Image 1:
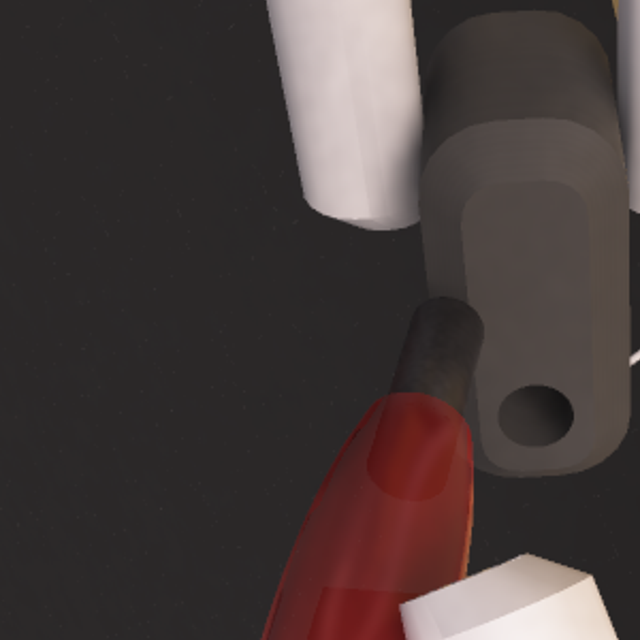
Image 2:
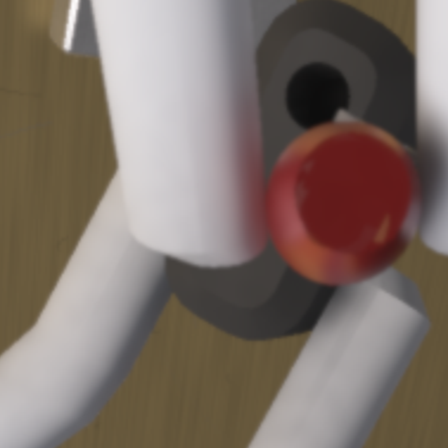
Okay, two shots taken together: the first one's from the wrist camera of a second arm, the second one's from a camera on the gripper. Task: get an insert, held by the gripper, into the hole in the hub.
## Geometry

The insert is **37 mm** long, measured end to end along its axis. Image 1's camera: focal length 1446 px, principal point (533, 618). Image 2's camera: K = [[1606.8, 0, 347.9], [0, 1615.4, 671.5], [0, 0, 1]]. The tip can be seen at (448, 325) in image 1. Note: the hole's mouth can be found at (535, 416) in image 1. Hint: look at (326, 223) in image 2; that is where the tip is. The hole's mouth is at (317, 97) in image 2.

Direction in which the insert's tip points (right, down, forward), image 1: [0.14, -0.76, 0.63]
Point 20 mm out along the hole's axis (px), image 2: (260, 60)
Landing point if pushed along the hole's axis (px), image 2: (327, 223)
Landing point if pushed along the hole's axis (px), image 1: (448, 320)
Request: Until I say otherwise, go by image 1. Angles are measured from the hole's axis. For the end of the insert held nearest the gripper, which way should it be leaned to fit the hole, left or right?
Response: right
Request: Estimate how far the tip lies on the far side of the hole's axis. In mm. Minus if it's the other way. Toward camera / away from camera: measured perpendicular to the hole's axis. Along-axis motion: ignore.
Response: -7
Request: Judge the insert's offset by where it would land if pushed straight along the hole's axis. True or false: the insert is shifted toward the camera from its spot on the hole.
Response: True
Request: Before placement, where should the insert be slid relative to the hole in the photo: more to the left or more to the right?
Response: It should be slid more to the right.
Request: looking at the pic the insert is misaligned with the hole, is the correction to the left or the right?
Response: to the right
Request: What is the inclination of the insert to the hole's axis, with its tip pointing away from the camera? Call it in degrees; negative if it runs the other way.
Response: -6
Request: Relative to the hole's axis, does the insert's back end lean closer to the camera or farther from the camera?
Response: Farther
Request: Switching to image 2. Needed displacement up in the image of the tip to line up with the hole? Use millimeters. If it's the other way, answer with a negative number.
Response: 9
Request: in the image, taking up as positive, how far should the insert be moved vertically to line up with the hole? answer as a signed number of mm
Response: +9 mm
